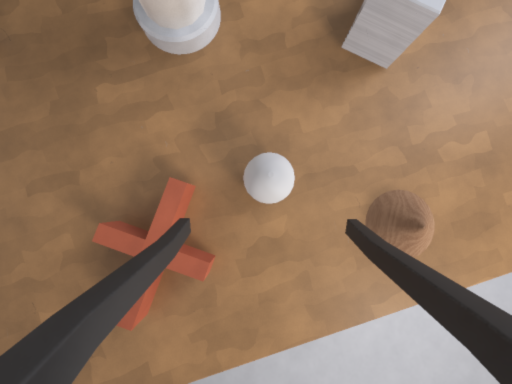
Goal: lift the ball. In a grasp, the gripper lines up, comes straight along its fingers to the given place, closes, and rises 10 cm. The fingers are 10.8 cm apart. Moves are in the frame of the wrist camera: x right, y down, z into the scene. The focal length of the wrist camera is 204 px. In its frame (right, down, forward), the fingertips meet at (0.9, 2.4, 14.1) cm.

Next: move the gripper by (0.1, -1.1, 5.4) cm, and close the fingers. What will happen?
A finger catches its edge, and pushes it aside.
